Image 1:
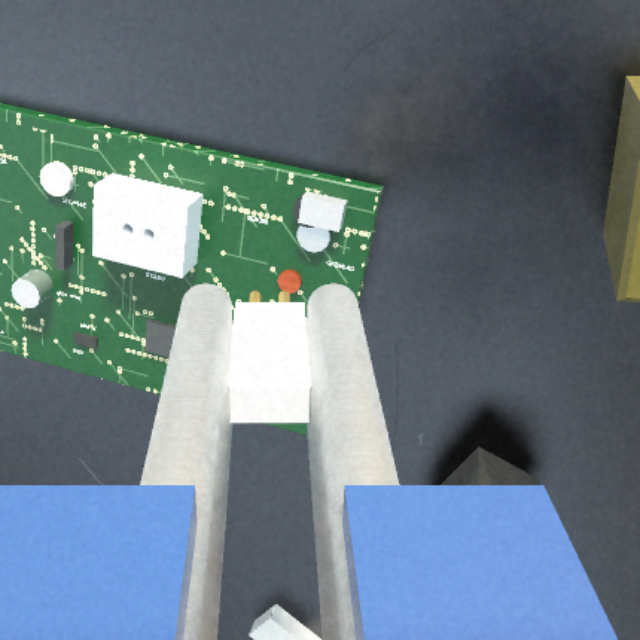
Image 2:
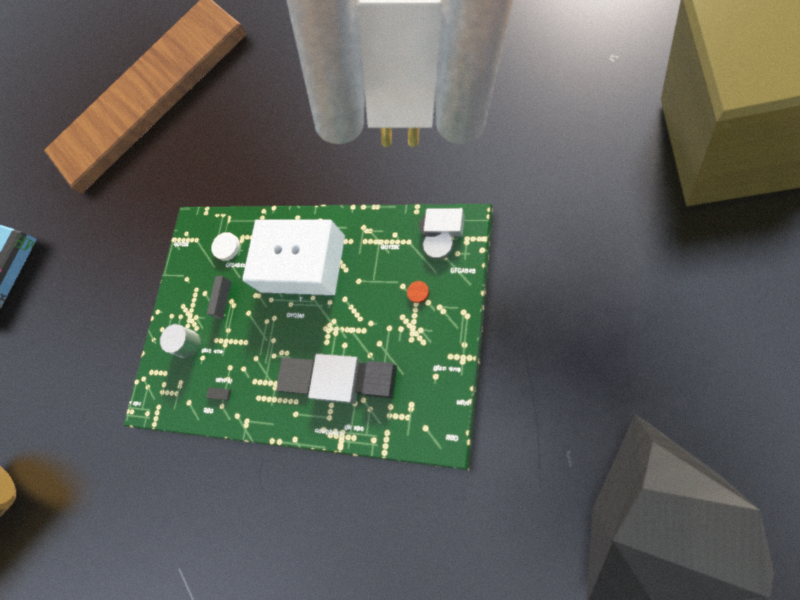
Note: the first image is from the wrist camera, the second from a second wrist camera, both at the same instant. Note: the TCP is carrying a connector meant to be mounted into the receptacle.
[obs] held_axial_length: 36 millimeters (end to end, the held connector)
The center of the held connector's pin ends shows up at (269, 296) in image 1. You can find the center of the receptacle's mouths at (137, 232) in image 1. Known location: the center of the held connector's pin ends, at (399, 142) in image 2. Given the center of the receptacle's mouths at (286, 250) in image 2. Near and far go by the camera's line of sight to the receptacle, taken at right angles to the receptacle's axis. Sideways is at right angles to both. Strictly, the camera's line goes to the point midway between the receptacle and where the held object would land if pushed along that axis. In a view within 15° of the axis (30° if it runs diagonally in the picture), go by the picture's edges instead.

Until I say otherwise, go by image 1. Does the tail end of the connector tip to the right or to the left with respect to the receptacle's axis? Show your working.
Tip at (269, 296)
30 mm back along its center line: (269, 382)
If it were straight, that would be at (211, 379)
The difference has a component of 56.3 px to the right
At about 6.77 px/mm, that's 56.3 / 6.77 = 8.3 mm
Its tail end leans asin(8.3 / 30) = 16° that way, so its tip points to the left
So: right

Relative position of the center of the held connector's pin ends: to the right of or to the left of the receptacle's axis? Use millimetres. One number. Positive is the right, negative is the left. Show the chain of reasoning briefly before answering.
Tip at (269, 296), receptacle at (137, 232)
Gap along the axis ≈ 32.7 mm
Pushed straight in, it lands at (313, 234)
Its miss has a component of 176.8 px to the right
Scale that way ≈ 4.44 px/mm
Offset = 176.8 / 4.44 = 39.8 mm
So: 39.8

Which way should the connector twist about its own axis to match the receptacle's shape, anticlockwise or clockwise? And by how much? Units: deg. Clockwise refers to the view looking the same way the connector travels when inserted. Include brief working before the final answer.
Across its tip, its midline runs from (249, 296) to (289, 296)
Matched to the receptacle, that would run from (249, 293) to (289, 298)
So it's rolled about 8° anticlockwise
So: clockwise, 8°
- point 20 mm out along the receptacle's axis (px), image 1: (96, 265)
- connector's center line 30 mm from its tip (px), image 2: (399, 21)
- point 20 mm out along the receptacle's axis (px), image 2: (246, 215)
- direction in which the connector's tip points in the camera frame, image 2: [0.00, 0.32, 0.95]
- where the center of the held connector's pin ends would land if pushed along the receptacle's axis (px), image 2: (437, 217)

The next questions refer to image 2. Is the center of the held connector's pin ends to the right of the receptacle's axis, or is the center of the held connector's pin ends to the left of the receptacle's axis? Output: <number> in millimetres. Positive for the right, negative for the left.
34.2
